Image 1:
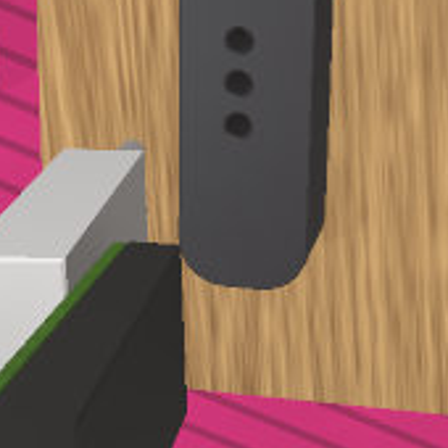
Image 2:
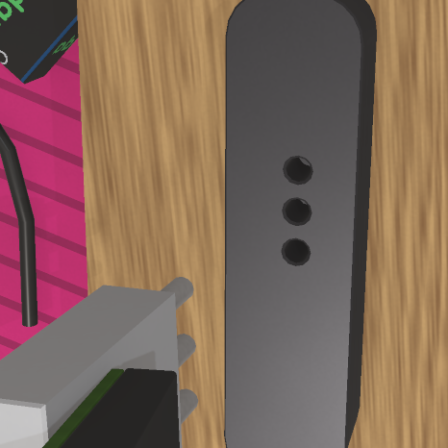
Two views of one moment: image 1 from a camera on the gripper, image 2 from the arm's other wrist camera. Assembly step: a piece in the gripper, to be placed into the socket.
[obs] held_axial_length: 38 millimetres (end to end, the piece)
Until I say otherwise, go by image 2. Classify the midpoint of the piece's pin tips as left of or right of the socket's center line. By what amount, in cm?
Left, 0.25 cm
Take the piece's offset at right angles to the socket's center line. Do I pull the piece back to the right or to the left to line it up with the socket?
right
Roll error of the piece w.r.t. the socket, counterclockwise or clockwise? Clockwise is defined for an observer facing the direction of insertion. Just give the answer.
Counterclockwise
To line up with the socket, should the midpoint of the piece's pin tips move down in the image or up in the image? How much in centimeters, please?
Down, 0.02 cm
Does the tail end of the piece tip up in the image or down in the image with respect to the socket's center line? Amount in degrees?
Up, 0.6 deg
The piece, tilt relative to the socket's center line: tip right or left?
Right
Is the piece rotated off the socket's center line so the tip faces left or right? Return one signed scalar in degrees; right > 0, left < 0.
6.2
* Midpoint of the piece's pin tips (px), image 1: (135, 210)
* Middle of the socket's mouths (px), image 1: (238, 84)
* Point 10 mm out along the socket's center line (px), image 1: (221, 101)
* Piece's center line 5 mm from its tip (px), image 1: (124, 227)
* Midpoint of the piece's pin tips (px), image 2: (184, 344)
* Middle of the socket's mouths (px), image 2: (296, 211)
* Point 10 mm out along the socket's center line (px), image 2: (284, 230)
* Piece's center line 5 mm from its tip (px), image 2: (167, 362)
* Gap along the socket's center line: 5.48 cm
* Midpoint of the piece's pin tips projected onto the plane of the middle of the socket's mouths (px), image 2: (283, 210)
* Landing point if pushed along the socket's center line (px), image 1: (252, 85)
